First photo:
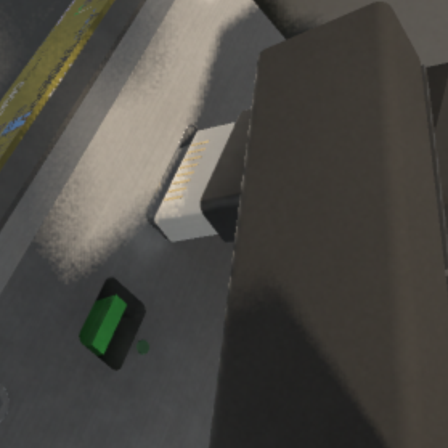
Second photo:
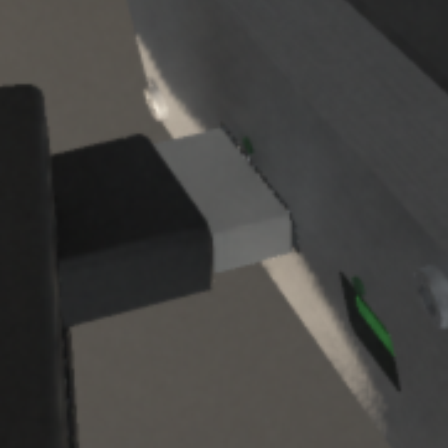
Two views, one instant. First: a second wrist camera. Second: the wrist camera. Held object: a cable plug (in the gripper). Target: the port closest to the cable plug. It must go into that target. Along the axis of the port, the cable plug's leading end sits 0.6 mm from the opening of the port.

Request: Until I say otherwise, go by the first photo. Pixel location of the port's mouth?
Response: (181, 180)

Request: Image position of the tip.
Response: (184, 184)

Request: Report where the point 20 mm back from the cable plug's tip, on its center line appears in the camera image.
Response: (291, 162)

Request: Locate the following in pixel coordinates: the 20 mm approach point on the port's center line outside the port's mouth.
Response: (276, 143)

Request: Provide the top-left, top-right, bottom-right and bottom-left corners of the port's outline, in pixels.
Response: (190, 123), (214, 148), (171, 242), (144, 216)

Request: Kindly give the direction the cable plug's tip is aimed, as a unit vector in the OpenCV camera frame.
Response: [-0.87, 0.21, 0.45]

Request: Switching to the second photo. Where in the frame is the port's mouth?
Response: (259, 185)

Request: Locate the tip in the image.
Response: (255, 187)

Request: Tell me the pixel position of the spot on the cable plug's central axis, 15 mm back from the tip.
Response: (131, 218)

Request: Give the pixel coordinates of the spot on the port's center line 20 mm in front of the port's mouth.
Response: (97, 248)

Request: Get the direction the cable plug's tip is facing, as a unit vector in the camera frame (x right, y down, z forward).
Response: [0.96, -0.21, 0.18]

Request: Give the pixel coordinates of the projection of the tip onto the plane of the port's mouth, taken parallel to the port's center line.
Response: (260, 185)

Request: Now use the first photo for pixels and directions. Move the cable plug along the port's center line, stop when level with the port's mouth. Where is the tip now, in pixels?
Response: (182, 185)

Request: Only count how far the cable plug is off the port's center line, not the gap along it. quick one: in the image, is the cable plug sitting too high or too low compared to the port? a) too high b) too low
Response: b

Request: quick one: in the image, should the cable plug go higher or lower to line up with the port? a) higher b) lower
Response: a

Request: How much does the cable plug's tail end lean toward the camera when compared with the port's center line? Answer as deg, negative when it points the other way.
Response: -4

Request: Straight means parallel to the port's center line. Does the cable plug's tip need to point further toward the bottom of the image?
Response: Yes

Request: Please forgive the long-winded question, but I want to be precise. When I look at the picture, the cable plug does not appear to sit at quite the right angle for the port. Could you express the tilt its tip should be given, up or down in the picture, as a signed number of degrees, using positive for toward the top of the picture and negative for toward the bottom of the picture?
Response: -8°

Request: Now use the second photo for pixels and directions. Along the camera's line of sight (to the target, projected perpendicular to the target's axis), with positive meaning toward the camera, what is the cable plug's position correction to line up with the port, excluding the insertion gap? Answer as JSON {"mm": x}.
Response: {"mm": -0.8}
